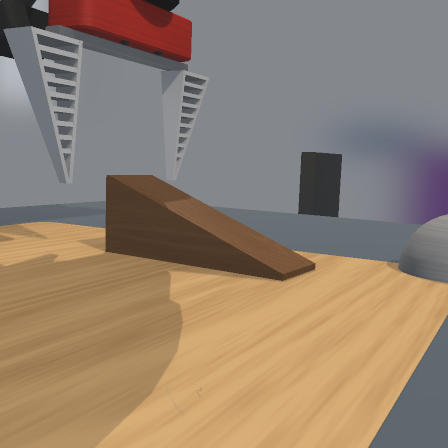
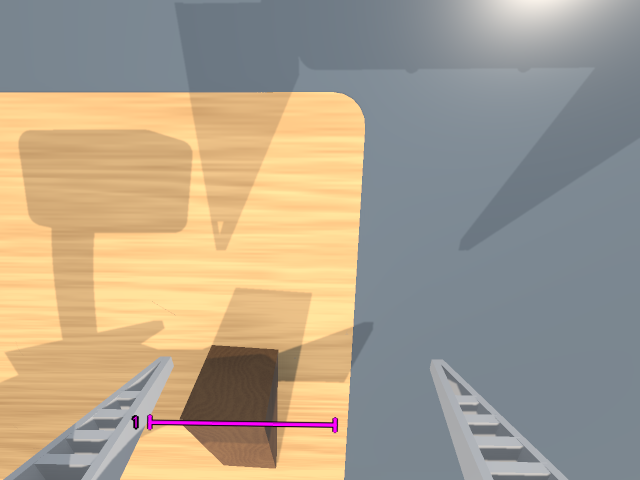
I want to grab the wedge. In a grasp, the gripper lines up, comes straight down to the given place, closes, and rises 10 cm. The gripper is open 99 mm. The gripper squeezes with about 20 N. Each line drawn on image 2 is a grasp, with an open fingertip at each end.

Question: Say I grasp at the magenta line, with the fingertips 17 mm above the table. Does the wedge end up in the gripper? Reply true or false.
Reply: true
